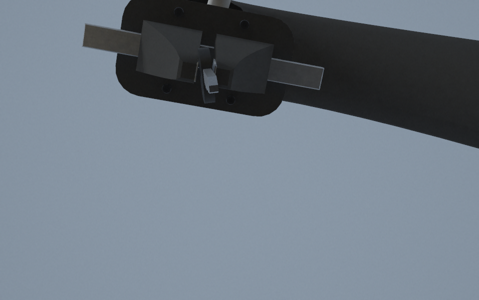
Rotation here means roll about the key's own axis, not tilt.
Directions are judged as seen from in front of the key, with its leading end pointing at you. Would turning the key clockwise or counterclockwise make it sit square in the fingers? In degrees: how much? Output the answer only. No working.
16 degrees clockwise
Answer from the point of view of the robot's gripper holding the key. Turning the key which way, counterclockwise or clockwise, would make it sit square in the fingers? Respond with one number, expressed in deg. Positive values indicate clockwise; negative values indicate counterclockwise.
-16
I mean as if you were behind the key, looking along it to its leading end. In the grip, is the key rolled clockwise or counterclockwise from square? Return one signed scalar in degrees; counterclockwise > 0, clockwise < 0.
-16
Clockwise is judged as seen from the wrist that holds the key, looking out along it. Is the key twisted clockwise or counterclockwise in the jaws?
Clockwise
